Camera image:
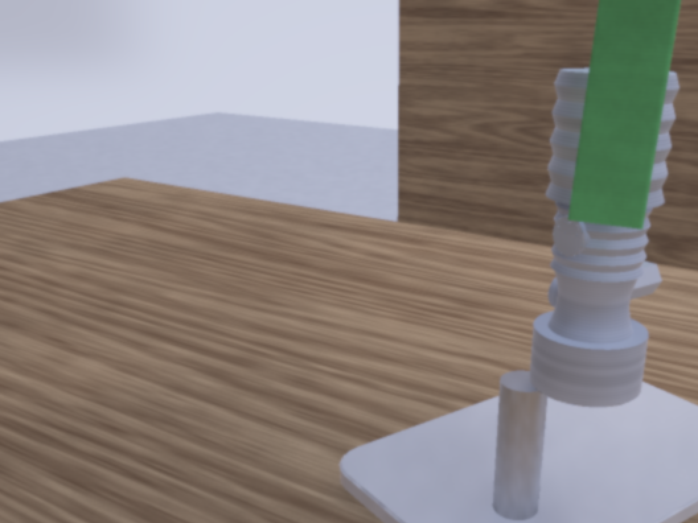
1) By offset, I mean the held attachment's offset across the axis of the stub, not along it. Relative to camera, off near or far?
Near

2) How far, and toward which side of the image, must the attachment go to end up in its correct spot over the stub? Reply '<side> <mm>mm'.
left 10.4mm

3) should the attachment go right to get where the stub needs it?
no
